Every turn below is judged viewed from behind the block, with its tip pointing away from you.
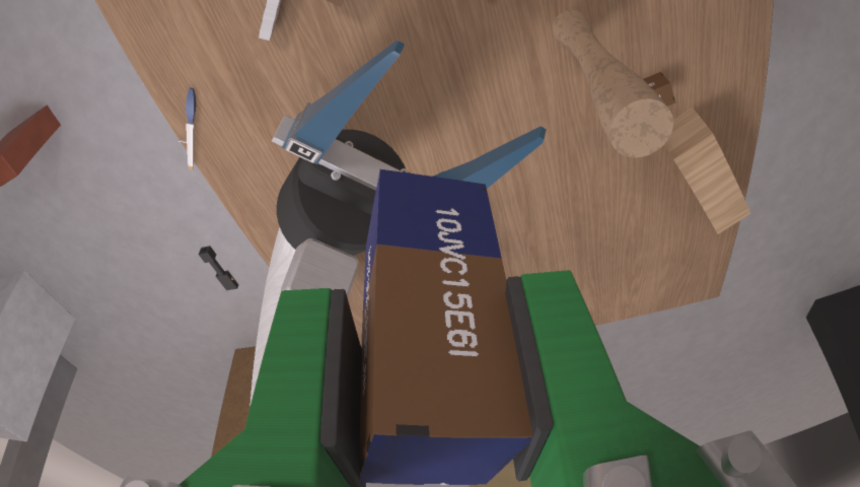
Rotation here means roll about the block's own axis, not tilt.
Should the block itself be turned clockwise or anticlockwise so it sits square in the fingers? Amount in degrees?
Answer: 15 degrees anticlockwise
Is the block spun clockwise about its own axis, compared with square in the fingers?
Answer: Yes
